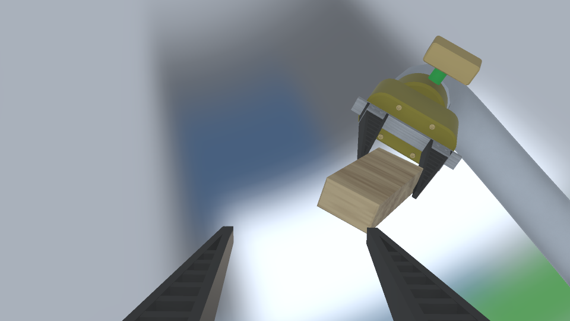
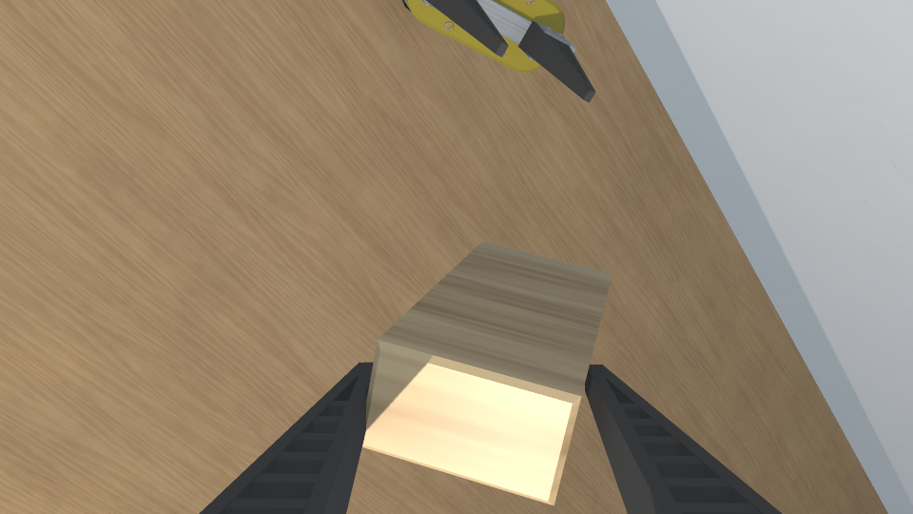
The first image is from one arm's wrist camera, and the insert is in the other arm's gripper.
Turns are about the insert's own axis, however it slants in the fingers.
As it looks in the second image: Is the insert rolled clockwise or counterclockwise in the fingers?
clockwise
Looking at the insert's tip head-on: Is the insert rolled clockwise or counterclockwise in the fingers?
counterclockwise
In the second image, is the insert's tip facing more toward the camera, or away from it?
away
